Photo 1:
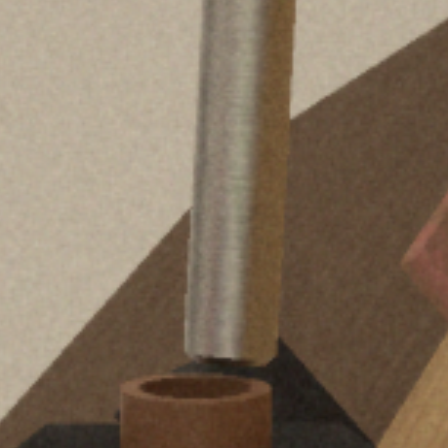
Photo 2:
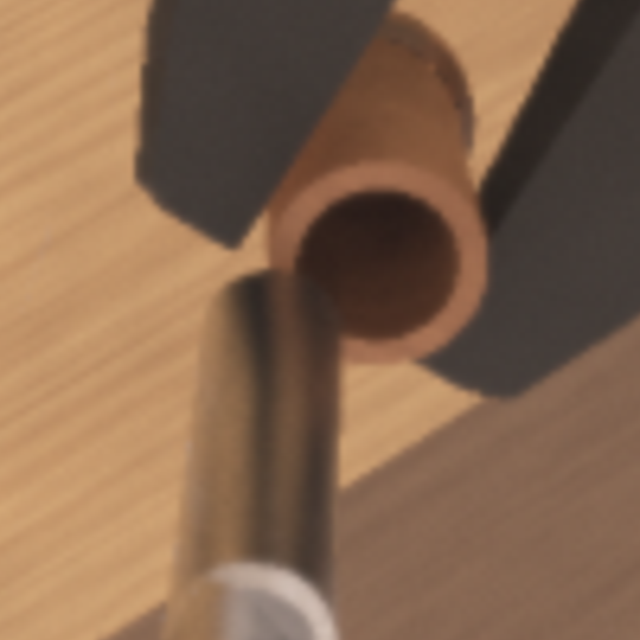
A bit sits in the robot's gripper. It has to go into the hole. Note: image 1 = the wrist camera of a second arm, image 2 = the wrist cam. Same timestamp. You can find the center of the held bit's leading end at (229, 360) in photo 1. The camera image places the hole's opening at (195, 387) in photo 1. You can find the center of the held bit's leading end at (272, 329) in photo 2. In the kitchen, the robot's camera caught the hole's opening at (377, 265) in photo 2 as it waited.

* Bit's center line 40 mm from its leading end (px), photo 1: (248, 10)
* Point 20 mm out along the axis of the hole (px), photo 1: (195, 204)
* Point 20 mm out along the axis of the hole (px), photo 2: (393, 376)
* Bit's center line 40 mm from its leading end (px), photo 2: (253, 578)
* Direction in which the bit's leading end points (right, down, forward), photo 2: [0.06, -0.44, 0.89]
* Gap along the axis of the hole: 1.5 mm
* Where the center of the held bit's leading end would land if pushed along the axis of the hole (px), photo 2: (272, 321)
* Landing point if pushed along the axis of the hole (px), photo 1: (229, 373)

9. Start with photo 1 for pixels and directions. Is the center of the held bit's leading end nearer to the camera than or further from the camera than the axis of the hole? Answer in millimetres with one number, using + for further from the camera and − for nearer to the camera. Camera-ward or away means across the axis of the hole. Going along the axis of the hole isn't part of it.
8.2

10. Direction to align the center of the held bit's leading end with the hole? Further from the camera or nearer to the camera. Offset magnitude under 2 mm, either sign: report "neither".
Nearer

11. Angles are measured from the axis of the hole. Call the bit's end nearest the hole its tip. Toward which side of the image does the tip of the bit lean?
Left

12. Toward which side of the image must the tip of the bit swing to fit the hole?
Right

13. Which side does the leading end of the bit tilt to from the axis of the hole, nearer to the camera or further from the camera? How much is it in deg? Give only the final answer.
Nearer, 2°
